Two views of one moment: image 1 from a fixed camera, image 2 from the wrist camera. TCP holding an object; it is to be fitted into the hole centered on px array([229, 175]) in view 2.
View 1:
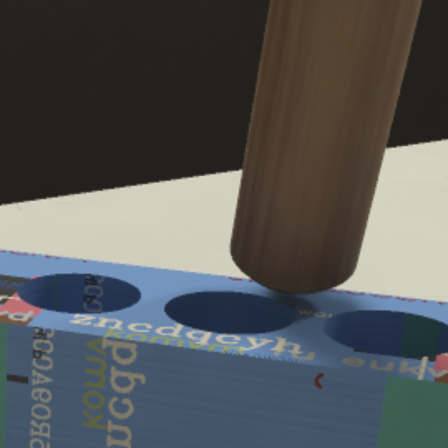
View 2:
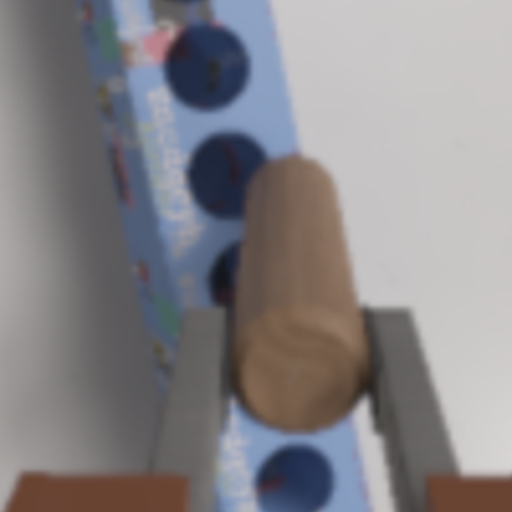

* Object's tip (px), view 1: (291, 263)
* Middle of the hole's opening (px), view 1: (229, 311)
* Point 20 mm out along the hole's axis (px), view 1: (240, 184)
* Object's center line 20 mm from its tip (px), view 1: (312, 156)
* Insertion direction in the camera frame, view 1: [0.01, 0.92, 0.40]
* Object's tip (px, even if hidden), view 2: (292, 196)
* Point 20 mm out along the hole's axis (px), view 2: (255, 179)
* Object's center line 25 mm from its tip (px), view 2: (294, 226)
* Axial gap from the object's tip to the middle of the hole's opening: 5.2 mm
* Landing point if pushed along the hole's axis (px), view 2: (285, 194)
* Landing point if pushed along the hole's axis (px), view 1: (287, 294)
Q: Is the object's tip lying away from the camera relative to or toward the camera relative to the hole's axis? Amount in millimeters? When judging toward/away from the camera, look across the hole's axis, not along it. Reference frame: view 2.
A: Away, 13.3 mm
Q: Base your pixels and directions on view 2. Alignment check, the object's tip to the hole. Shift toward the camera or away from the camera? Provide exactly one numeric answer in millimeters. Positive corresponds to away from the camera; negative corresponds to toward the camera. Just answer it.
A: -13.3
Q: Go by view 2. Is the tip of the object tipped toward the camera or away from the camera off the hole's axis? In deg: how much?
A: Away, 16°
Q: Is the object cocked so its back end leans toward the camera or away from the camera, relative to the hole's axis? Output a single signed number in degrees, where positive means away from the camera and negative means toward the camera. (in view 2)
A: -16
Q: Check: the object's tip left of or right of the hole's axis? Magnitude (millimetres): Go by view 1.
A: Right, 8.6 mm
